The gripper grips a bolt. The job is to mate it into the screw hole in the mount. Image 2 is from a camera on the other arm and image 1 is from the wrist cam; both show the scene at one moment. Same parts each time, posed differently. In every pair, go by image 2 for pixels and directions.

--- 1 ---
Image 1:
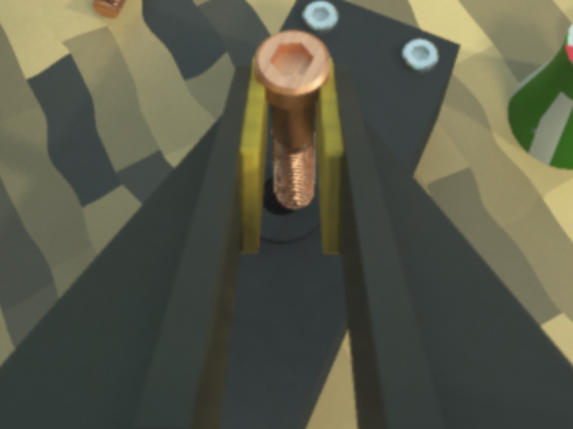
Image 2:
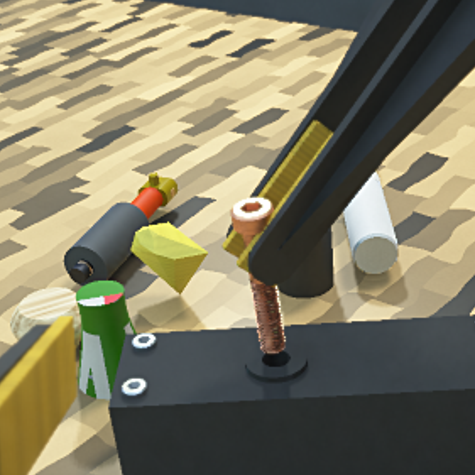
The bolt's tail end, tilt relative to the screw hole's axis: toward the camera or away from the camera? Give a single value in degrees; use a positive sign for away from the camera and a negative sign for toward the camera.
-2
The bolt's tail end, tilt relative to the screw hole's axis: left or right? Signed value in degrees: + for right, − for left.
-3
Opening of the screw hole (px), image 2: (276, 358)
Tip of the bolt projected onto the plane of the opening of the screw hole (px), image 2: (273, 353)
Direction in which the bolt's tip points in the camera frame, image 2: [0.12, 0.82, 0.57]

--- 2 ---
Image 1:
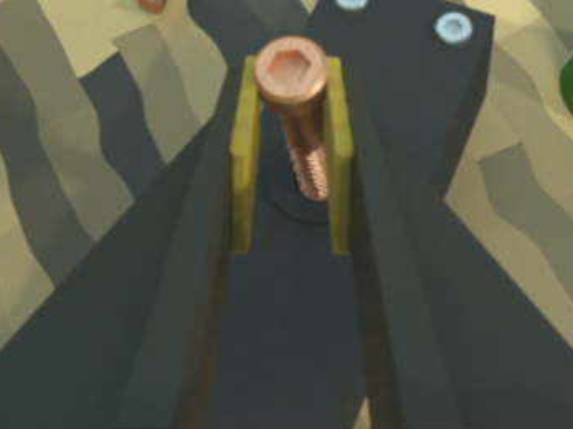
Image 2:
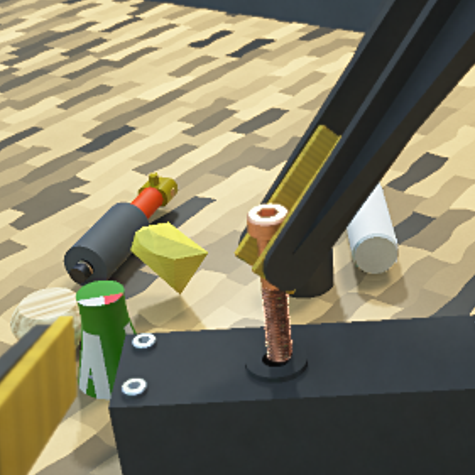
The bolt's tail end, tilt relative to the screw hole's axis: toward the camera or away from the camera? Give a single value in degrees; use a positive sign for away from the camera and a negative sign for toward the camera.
0
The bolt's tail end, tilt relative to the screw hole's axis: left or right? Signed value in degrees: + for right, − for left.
0
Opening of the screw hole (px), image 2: (276, 358)
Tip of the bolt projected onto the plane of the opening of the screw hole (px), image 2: (280, 355)
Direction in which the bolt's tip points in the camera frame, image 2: [0.07, 0.84, 0.54]

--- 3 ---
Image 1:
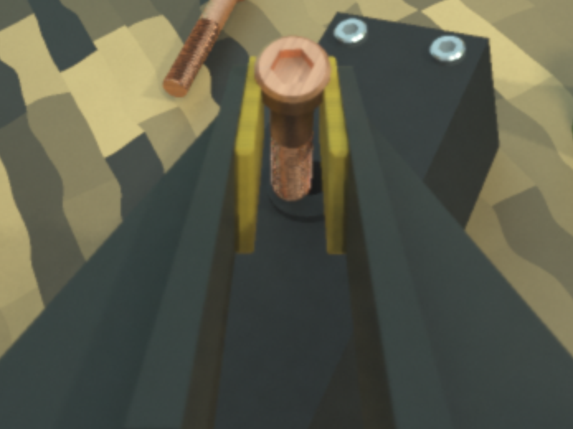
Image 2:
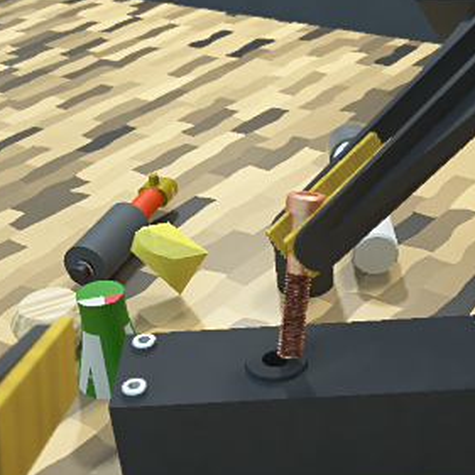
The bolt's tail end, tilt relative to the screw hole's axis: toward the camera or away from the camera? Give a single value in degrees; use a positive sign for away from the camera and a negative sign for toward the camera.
18
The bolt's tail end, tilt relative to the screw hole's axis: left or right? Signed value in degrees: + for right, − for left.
11
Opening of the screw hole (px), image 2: (276, 358)
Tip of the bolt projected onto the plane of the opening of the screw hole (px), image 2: (290, 362)
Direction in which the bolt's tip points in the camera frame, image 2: [-0.10, 0.96, 0.25]

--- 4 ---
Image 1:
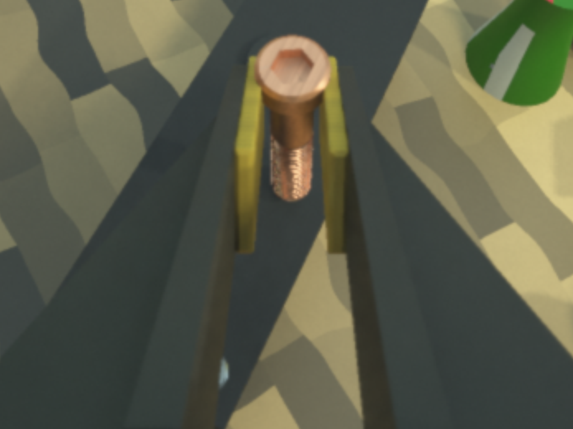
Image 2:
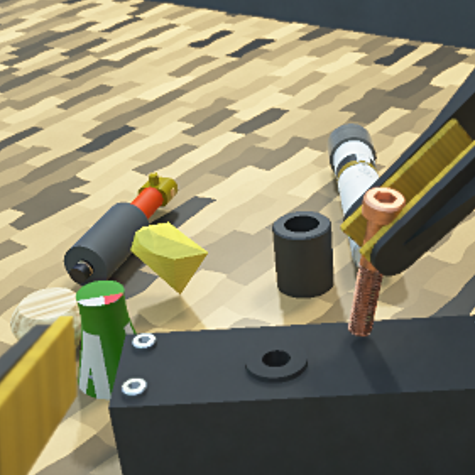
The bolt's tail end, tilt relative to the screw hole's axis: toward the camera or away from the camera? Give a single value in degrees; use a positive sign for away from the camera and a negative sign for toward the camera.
-6
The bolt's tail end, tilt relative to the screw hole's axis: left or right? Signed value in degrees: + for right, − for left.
9
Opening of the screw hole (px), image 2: (276, 358)
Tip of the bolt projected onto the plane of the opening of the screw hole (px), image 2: (359, 331)
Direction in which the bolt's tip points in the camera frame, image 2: [-0.09, 0.77, 0.63]

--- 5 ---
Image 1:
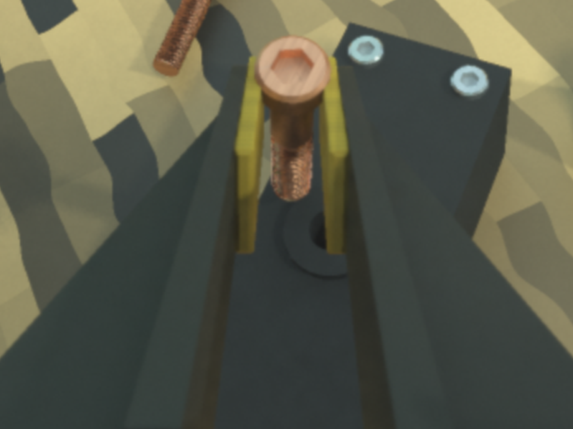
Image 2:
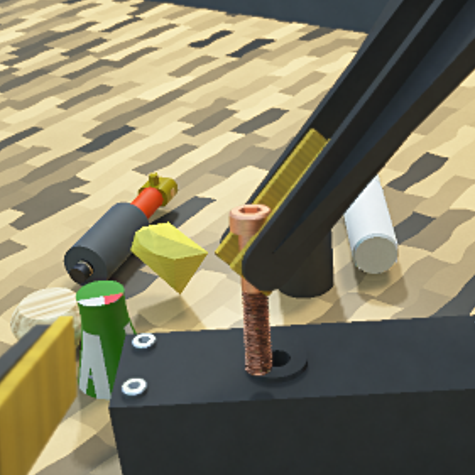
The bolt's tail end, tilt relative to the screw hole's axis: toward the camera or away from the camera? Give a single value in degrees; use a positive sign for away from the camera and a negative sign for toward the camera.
9
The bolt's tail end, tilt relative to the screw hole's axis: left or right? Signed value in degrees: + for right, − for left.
2
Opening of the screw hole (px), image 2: (276, 358)
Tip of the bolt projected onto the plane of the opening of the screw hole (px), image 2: (260, 380)
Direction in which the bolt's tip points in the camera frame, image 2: [0.04, 0.92, 0.39]
